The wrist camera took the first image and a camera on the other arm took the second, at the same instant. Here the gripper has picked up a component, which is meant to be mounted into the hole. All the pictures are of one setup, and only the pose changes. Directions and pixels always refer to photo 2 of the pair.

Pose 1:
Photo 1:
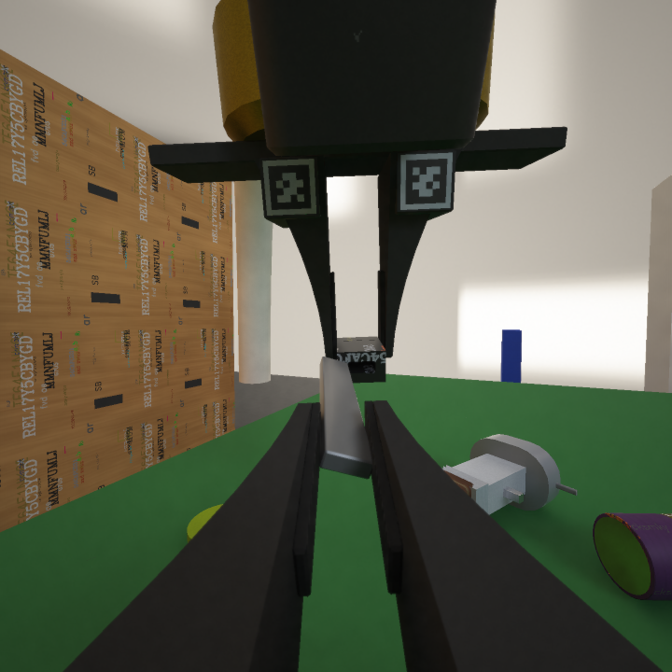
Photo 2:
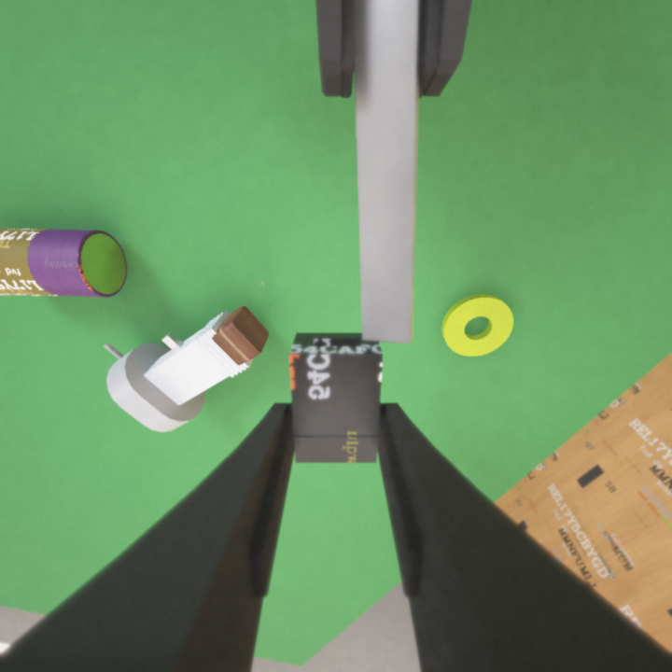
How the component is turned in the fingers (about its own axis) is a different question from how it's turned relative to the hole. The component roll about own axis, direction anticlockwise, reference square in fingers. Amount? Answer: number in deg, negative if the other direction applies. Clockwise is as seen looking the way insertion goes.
-20

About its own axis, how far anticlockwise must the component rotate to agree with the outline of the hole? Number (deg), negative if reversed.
+20

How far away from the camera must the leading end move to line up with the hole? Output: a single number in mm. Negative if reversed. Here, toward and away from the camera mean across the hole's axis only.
+1.0

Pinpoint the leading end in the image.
(387, 339)

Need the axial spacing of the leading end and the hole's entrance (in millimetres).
1.4

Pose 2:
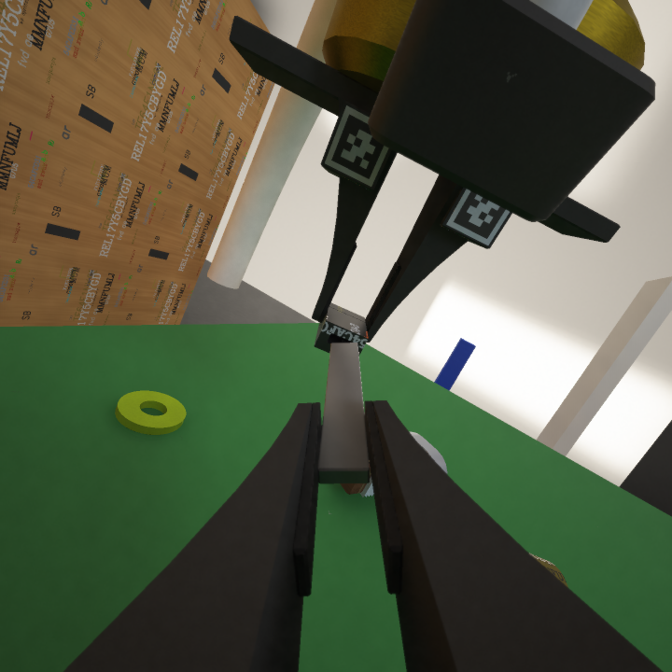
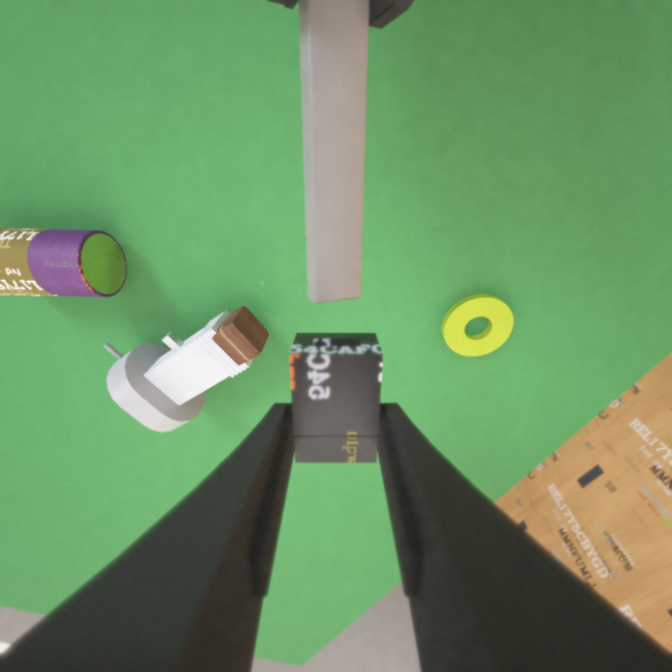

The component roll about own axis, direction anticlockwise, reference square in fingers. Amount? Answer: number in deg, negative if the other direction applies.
0

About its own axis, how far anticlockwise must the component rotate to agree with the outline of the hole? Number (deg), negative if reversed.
-26

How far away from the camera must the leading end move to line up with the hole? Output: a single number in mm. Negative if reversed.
+2.6

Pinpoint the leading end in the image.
(334, 299)

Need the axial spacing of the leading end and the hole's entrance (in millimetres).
9.1
